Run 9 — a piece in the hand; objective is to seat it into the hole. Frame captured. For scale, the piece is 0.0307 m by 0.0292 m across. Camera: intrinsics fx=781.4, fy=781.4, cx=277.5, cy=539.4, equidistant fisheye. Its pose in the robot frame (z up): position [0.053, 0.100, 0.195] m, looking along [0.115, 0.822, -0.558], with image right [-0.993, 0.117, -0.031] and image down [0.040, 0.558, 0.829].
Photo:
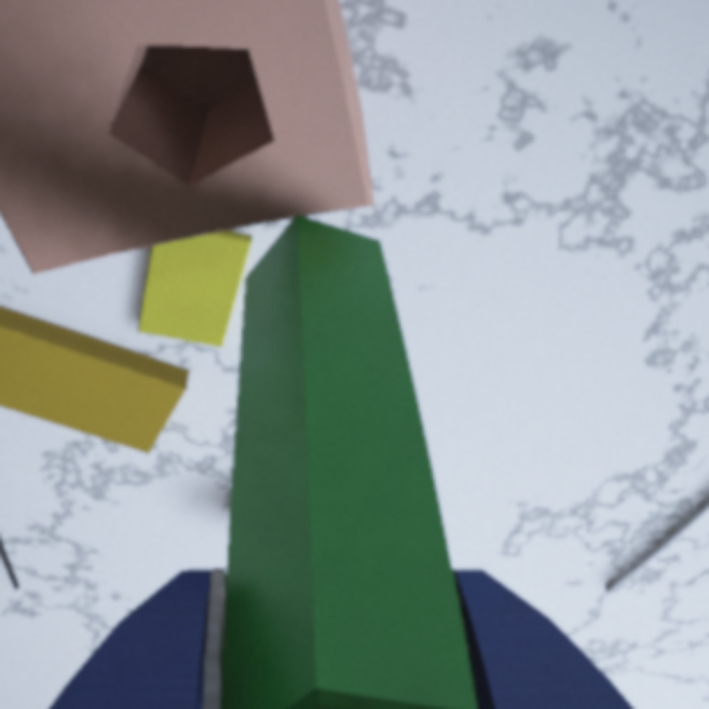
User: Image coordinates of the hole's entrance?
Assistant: [191, 111]
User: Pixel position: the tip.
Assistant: [318, 274]
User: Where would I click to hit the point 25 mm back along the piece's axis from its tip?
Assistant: [323, 334]
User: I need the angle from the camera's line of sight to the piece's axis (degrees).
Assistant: 28 degrees
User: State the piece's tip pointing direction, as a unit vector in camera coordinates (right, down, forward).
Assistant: [0.00, -0.74, 0.67]
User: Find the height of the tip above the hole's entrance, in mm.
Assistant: 2 mm
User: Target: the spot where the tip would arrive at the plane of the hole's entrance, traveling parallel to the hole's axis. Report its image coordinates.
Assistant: [318, 269]
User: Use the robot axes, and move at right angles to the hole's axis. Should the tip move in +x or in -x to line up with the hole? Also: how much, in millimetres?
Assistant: +x, 21 mm
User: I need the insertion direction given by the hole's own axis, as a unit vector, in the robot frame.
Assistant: [0.00, 0.00, -1.00]
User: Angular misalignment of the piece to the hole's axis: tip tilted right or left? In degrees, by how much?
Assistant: Left, 1 degree
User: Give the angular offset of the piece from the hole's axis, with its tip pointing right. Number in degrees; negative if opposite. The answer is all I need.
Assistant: -1
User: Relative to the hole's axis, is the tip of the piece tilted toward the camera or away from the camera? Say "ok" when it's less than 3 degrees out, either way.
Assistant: Away
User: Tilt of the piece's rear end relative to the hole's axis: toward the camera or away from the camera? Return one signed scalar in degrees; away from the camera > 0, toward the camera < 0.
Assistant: -8
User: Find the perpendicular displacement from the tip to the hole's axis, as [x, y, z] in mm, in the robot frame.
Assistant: [21.0, -41.8, 0.0]
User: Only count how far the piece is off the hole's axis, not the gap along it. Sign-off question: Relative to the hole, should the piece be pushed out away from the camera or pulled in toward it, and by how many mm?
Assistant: In toward the camera, 36 mm
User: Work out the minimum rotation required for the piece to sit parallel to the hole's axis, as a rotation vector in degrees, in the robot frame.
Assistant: [-8, 3, 0]
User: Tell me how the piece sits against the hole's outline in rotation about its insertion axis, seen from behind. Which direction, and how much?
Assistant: Clockwise, 13 degrees
